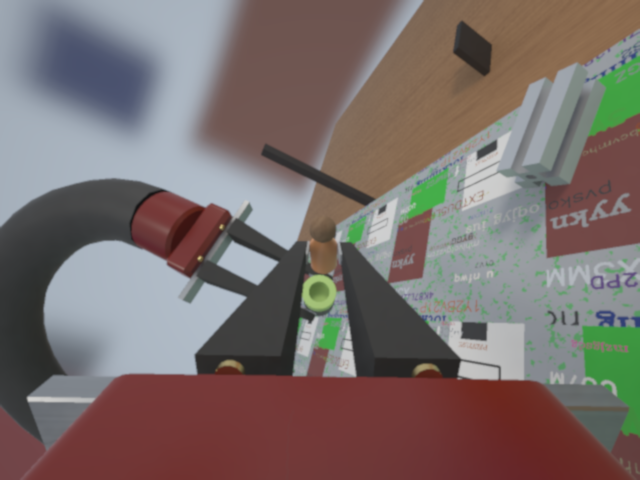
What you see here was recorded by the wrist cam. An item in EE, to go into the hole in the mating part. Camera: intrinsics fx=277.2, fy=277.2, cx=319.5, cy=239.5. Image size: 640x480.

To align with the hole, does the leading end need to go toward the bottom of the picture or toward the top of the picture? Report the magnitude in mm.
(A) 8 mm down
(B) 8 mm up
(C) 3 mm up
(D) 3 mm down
D

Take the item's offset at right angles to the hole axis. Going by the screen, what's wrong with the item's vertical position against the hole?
It's high

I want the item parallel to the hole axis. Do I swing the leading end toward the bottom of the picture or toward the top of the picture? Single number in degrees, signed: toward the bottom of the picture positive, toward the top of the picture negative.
-16.5

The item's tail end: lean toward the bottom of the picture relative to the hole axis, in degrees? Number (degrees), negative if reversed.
-16.5

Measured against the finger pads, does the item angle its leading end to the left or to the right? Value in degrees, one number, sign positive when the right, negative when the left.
2.1

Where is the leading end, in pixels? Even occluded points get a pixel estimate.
[323, 263]

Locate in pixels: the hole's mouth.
[319, 291]

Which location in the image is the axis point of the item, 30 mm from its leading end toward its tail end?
[322, 229]

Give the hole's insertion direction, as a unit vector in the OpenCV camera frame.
[0.00, 0.40, 0.92]

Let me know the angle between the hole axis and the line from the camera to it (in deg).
13.0°

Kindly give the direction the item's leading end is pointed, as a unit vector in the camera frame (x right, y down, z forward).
[0.03, 0.64, 0.77]

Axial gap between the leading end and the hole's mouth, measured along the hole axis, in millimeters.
Hard to tell from nearly end-on: probably 48 to 71 mm. A side view would help.

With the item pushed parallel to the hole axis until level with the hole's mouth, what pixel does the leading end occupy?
[322, 288]
